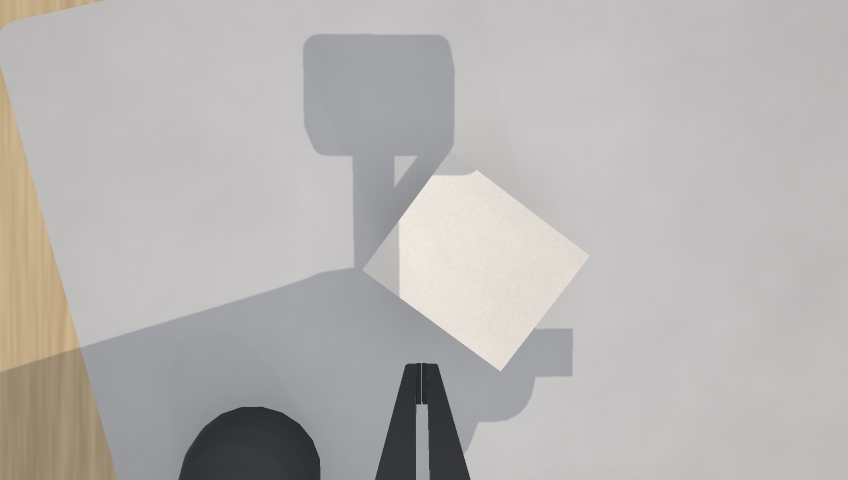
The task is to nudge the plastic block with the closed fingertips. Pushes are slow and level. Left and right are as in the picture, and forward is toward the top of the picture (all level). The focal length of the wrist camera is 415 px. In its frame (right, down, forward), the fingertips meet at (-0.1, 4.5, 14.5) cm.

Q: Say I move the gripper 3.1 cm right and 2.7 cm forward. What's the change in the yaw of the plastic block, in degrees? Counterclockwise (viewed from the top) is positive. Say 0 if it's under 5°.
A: 33

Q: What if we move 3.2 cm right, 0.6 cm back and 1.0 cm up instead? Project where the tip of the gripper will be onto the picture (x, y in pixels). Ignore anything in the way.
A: (519, 398)

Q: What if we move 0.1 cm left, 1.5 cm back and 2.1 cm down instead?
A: (418, 386)

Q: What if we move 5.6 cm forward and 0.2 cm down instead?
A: (421, 207)
